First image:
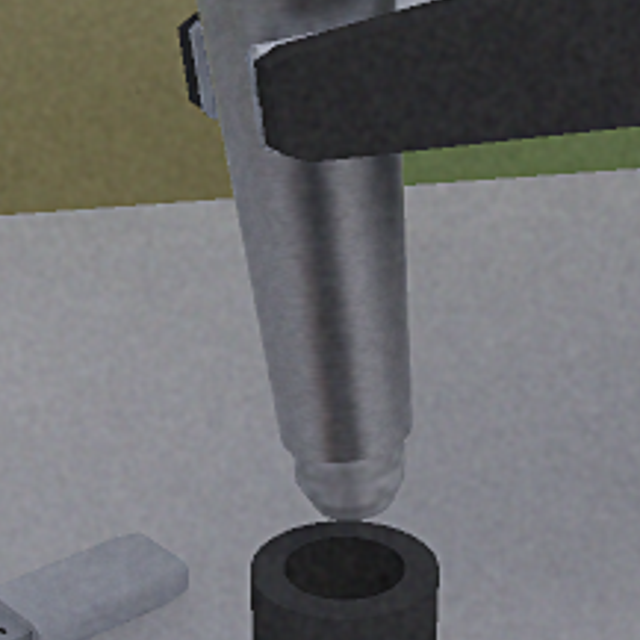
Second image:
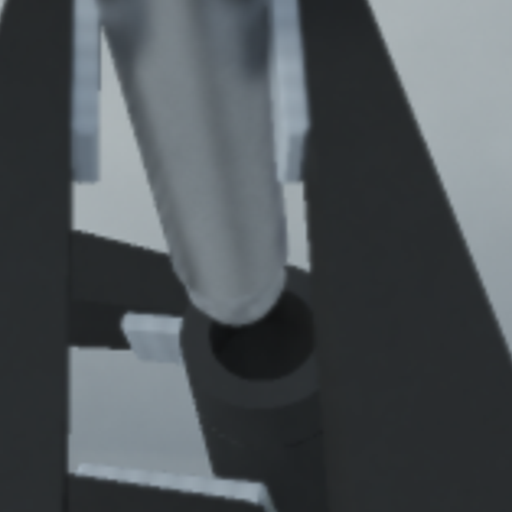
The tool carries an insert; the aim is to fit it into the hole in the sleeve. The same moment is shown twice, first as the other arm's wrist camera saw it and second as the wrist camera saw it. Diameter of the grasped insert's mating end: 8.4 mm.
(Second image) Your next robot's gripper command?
Tilt the insert's rear end 7° towards the camera, pivoting on its leading end. Move the insert 1.4 mm right. Then slide it straight in.
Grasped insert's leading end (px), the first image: (354, 499)
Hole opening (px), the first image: (344, 567)
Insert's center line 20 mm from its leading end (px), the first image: (326, 253)
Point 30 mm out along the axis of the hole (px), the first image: (347, 194)
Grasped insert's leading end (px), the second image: (239, 297)
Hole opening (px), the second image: (263, 333)
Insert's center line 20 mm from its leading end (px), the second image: (208, 140)
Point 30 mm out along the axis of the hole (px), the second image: (223, 134)
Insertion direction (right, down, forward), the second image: [0.16, 0.65, 0.74]
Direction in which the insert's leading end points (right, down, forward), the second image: [0.16, 0.73, 0.66]
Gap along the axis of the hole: 6.8 mm
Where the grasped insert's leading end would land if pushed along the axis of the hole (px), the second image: (247, 337)
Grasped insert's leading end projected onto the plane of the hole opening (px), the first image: (353, 575)
